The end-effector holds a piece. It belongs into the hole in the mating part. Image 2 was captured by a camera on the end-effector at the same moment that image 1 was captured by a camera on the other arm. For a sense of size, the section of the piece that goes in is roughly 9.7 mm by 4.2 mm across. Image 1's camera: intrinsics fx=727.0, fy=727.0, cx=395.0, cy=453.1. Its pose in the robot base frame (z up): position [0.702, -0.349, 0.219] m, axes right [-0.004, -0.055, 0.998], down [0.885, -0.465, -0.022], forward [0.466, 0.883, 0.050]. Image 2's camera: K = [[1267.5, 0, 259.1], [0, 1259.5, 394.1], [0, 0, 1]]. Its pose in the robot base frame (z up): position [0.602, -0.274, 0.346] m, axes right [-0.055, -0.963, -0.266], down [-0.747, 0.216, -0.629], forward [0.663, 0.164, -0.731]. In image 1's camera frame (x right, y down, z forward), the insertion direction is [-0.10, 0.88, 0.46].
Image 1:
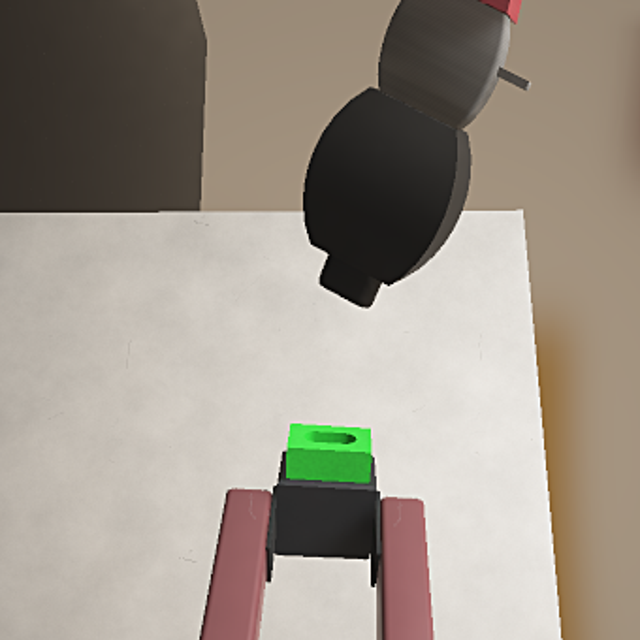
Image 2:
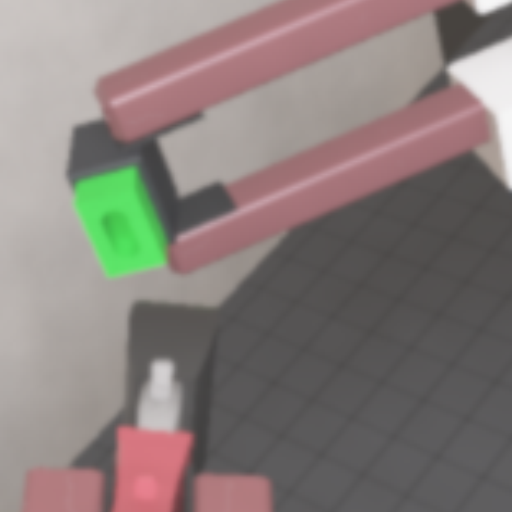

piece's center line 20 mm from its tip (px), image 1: (394, 173)

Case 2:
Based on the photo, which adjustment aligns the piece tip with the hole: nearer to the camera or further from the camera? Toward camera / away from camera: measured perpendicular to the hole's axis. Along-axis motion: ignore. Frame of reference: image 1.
further

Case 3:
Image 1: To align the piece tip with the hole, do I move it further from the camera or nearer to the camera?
further
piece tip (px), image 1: (344, 294)
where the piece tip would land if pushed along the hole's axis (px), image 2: (181, 216)
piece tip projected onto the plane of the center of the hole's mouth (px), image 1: (332, 464)
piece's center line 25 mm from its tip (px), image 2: (164, 410)
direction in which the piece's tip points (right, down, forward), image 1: [-0.40, 0.80, 0.45]
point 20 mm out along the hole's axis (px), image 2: (114, 309)

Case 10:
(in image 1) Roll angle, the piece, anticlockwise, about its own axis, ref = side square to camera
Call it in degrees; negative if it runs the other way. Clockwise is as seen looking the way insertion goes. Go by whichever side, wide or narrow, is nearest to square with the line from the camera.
-15

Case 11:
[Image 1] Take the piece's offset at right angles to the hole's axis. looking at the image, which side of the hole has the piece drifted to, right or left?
right

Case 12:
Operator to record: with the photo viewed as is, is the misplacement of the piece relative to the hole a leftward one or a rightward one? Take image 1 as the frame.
Rightward

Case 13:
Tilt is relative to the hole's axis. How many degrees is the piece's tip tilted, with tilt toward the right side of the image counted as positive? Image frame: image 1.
-18°
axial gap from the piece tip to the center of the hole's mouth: 31.2 mm

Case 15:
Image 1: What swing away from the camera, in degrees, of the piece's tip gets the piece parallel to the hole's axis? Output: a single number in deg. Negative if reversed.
-3

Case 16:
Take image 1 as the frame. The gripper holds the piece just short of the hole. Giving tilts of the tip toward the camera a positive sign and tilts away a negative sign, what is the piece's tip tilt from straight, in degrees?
-3°
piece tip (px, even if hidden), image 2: (177, 337)
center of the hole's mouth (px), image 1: (330, 437)
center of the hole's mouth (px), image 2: (120, 234)

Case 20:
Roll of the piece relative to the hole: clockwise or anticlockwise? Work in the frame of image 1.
clockwise
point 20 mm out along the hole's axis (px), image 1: (336, 338)
